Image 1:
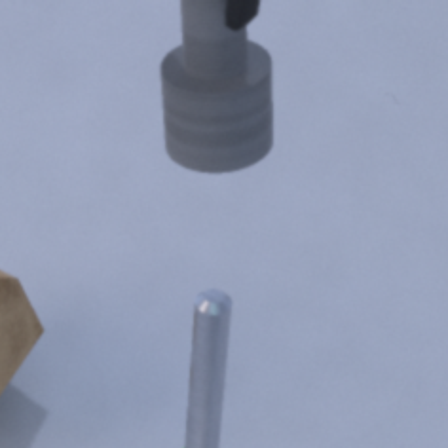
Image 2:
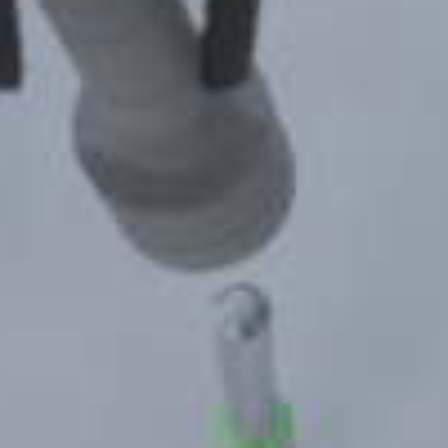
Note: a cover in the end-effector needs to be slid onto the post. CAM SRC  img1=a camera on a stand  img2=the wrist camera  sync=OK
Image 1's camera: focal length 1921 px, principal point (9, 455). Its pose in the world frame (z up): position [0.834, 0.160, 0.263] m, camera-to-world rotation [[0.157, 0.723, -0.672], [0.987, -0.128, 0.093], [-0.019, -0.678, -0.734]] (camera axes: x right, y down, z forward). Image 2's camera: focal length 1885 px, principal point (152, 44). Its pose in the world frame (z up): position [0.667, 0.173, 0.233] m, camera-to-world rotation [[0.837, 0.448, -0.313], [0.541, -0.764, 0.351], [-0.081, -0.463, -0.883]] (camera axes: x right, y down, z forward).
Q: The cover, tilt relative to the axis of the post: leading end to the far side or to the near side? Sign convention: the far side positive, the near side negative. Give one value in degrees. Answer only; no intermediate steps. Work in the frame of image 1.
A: -5
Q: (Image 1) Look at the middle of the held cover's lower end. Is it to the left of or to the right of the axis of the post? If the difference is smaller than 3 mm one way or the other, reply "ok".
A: ok
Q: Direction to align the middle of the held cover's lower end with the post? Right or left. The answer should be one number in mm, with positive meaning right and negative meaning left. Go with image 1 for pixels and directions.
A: 1
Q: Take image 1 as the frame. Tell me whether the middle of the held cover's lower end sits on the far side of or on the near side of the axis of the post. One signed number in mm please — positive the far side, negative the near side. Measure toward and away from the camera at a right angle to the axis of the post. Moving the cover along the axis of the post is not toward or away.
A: 2
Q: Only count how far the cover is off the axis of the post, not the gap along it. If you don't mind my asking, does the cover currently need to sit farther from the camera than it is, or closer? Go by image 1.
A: closer
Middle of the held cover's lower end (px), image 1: (219, 144)
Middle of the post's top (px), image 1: (214, 296)
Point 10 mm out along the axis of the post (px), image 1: (218, 244)
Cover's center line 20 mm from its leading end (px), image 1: (213, 14)
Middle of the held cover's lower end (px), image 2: (203, 185)
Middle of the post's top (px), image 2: (240, 307)
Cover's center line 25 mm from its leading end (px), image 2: (132, 40)
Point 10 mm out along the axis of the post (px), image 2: (235, 267)
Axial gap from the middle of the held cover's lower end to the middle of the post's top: 27 mm
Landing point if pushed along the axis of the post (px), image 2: (220, 301)
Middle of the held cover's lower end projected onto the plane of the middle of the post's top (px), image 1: (208, 288)
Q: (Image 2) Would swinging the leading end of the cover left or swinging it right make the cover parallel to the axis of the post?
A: Left
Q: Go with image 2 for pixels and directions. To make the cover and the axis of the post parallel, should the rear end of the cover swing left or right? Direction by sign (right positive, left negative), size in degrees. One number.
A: 8
